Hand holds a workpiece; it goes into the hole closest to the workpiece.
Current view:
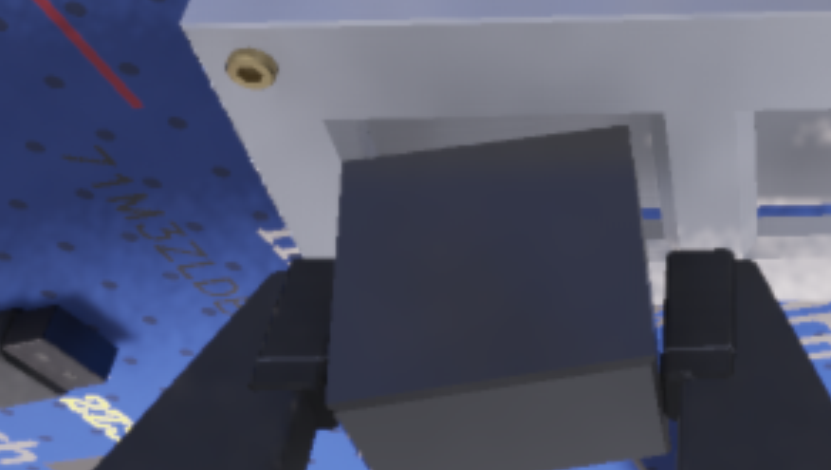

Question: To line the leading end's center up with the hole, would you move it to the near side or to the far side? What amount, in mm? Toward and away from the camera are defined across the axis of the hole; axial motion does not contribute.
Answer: 5.4 mm to the far side

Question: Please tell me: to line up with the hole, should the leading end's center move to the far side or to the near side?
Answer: Far side

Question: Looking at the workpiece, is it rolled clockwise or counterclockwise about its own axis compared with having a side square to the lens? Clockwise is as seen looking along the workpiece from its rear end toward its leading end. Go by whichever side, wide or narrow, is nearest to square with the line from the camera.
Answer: Counterclockwise

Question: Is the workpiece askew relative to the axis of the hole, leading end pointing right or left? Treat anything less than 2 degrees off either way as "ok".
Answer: Left

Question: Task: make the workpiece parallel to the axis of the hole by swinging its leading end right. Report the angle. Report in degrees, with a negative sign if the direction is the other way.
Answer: 8

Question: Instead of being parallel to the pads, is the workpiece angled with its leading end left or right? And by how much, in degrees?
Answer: 8 degrees left
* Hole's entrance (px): (515,195)
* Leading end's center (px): (504,196)
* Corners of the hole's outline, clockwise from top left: (346,131), (647,125), (663,252), (399,258)
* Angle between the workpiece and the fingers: 11 degrees
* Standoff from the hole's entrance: 4.4 mm
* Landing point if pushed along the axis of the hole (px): (508,166)
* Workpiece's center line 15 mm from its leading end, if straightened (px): (487,310)
